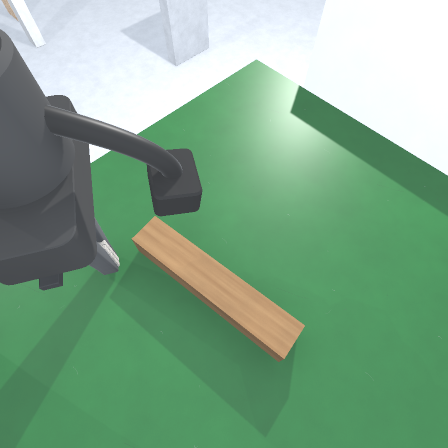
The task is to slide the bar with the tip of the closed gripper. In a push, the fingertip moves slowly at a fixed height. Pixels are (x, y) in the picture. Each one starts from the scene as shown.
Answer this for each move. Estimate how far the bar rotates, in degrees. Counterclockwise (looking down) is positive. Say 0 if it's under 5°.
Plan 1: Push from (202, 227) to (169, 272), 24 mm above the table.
27
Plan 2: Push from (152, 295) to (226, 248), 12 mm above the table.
-42
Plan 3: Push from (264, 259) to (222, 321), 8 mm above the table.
-30
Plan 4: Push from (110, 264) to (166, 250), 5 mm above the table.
-15
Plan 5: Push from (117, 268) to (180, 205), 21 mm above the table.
-33
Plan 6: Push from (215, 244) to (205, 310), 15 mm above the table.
20
